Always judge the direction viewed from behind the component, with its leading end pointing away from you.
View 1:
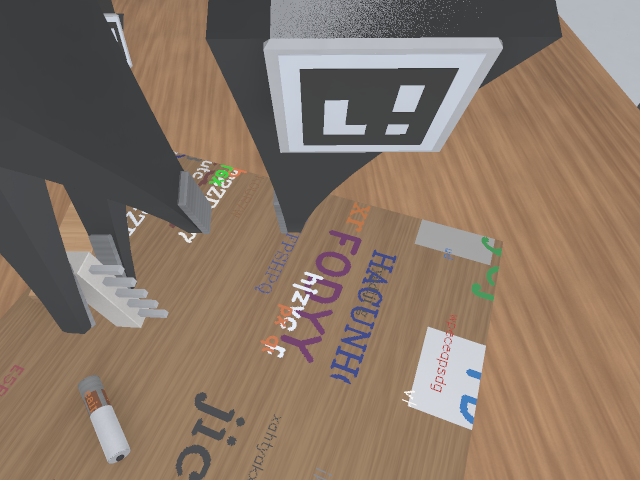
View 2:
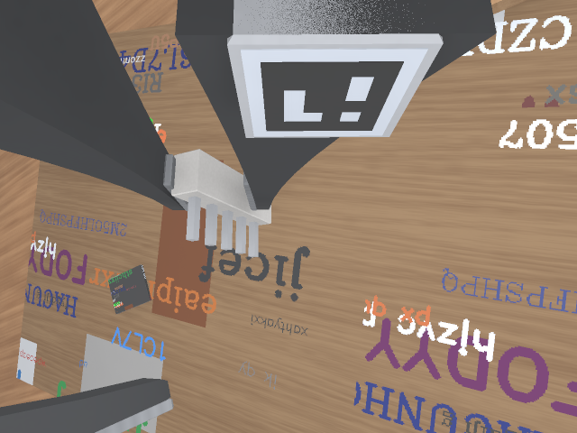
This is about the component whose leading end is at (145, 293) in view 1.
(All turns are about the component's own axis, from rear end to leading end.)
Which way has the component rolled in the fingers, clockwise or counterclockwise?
clockwise

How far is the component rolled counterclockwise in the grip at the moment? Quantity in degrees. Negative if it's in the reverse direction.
-27
